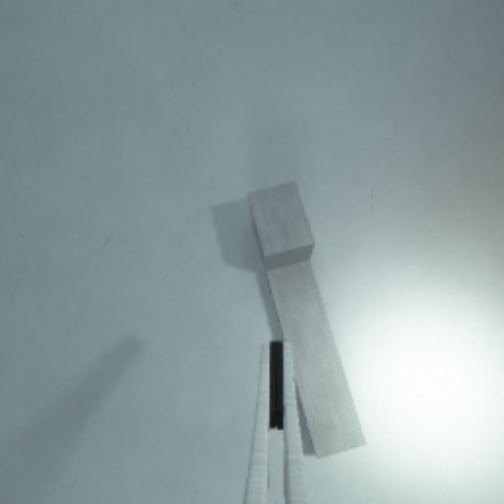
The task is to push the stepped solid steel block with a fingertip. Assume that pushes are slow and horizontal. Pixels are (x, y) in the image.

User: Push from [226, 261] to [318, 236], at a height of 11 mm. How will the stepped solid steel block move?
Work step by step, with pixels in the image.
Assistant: In the image, it goes mostly right.
The center of mass is at [294, 284].
The push's line passes above the center of mass.
Pushing right, above the center of mass, turns it clockwise.
Answer: It slides, and turns clockwise by about 30° (seen from above).
